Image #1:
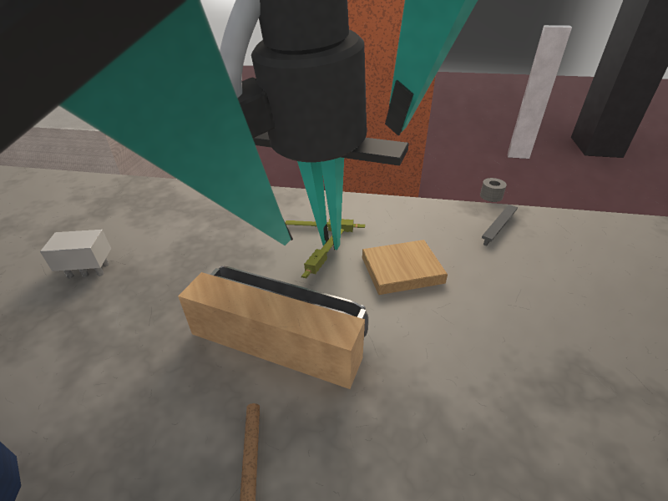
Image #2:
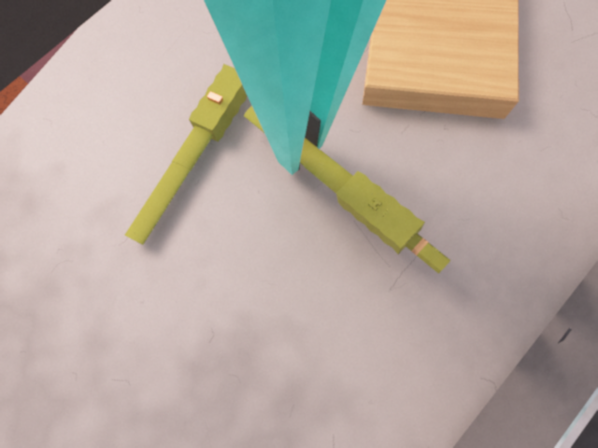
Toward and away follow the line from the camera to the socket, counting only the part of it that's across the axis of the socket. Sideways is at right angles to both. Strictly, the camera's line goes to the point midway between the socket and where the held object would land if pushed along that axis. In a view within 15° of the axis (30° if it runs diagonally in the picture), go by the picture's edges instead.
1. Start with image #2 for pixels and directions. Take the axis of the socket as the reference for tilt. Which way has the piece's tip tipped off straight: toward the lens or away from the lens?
Toward the lens, by 4.2°.
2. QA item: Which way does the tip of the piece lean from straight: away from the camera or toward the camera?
The tip leans 4.2° toward the camera.
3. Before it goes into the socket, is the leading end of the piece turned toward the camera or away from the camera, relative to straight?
toward
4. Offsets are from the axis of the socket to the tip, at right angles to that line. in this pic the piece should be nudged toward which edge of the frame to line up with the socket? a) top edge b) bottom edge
a
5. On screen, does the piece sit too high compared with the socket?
No
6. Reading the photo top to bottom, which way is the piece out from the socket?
Toward the bottom
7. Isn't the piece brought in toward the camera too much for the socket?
Yes
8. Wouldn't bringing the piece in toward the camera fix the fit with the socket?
No
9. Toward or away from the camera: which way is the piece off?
Toward the camera
